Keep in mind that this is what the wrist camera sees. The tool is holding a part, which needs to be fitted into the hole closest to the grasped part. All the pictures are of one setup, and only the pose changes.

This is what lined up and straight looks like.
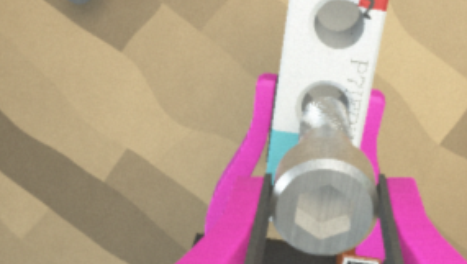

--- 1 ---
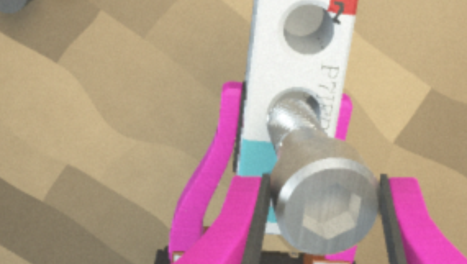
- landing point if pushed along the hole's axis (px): (289,113)
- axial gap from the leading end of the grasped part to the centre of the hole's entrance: 7 mm

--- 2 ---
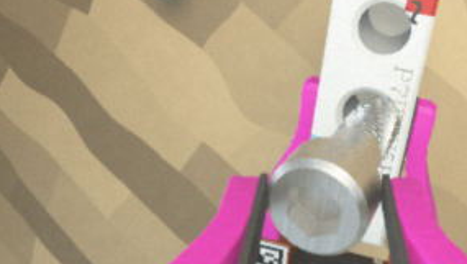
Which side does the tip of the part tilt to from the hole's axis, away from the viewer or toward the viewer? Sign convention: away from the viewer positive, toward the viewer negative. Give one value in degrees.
-3
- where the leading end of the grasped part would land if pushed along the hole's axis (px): (377,118)
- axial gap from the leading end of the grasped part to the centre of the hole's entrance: 2 mm
